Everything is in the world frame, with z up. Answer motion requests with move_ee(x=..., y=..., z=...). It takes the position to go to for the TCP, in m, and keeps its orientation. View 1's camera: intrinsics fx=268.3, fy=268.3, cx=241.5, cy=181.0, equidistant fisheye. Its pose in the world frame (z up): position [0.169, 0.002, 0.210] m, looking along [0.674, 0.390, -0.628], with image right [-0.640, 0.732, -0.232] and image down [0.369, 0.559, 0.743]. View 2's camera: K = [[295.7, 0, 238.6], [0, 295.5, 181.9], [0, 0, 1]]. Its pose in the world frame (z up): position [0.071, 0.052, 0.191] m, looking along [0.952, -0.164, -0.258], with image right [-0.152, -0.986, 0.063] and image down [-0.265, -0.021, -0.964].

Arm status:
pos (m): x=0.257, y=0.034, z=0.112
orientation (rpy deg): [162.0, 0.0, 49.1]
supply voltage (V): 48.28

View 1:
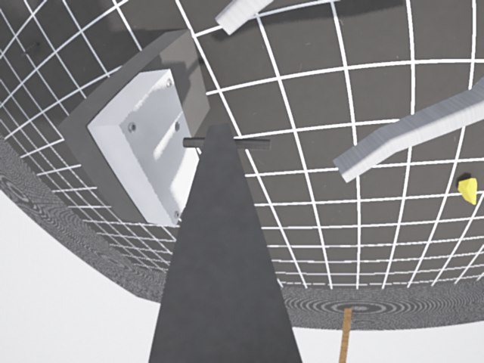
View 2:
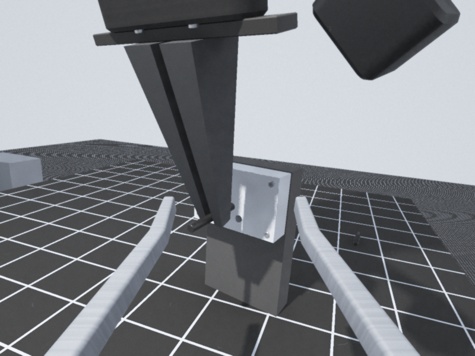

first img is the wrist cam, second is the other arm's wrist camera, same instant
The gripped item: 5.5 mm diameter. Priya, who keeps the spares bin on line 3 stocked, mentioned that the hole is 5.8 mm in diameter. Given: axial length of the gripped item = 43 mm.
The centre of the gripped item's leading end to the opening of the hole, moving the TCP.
move_ee(x=0.264, y=0.027, z=0.099)
